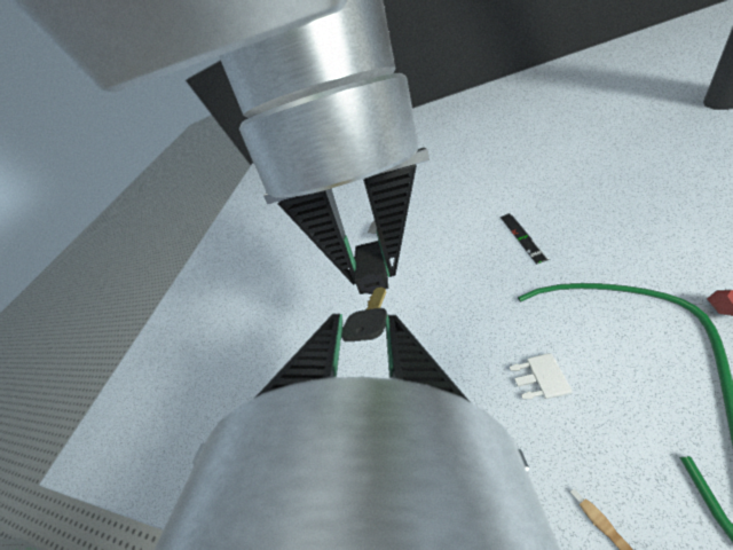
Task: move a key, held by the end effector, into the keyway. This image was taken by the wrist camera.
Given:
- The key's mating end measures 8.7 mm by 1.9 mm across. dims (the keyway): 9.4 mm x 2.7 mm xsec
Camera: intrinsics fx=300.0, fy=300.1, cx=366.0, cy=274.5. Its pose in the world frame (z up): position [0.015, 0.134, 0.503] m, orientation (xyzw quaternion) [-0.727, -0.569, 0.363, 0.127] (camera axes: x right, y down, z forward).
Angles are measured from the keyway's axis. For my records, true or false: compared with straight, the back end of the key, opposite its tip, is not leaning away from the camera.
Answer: True

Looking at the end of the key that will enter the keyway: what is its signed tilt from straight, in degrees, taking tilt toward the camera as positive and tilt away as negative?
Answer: -4°

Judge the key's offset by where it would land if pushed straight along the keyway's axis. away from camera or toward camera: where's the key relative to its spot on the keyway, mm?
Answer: toward camera, 4.6 mm

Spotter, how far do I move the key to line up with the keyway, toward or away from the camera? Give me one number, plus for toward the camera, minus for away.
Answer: -4.6 mm

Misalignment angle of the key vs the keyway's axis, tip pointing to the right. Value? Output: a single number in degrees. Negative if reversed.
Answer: 14

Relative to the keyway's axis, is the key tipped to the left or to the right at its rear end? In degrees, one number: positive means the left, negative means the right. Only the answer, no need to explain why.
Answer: 14

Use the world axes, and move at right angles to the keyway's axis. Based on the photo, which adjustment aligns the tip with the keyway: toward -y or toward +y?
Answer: -y

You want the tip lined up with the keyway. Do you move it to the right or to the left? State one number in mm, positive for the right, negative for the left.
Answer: -4.6

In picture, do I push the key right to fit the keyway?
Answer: No

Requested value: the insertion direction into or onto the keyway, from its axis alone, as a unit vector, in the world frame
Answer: [-0.96, 0.00, -0.27]

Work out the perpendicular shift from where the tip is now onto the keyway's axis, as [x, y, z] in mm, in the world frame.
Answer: [0.7, -5.9, -2.5]

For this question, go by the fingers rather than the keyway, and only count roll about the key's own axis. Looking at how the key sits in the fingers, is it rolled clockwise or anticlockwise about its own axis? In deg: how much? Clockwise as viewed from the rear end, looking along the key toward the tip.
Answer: Anticlockwise, 21 deg
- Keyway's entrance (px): [371, 284]
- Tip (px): [379, 288]
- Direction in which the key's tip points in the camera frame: [0.26, -0.48, 0.84]
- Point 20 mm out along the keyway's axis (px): [371, 306]
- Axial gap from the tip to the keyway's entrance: 10.7 mm
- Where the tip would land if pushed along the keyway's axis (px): [379, 278]
